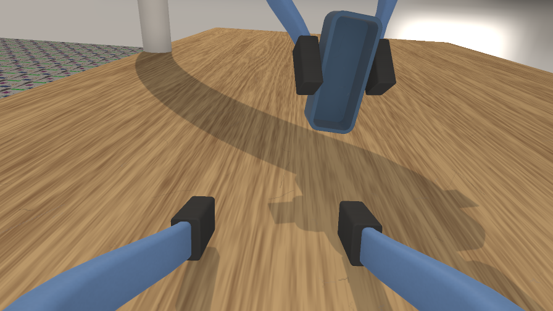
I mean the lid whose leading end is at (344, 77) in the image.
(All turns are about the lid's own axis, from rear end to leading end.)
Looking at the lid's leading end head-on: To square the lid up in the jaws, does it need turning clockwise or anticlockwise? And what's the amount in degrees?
Anticlockwise, 7°

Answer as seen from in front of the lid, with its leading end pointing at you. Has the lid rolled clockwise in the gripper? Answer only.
Yes

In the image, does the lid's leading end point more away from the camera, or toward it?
Toward
